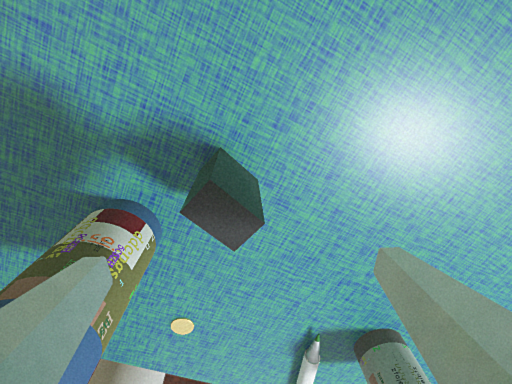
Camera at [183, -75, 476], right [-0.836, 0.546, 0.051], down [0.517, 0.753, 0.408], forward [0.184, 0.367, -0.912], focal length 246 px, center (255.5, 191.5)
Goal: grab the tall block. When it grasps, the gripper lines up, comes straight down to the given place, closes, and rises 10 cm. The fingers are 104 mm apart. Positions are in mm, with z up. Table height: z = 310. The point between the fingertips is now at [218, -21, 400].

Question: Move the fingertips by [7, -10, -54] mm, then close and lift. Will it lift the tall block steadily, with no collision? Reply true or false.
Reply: true

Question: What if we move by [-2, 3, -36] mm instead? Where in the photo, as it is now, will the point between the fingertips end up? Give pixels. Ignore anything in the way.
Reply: [251, 220]

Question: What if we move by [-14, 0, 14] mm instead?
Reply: [281, 272]

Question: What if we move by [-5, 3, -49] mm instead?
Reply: [255, 206]

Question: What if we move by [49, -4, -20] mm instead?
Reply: [158, 277]
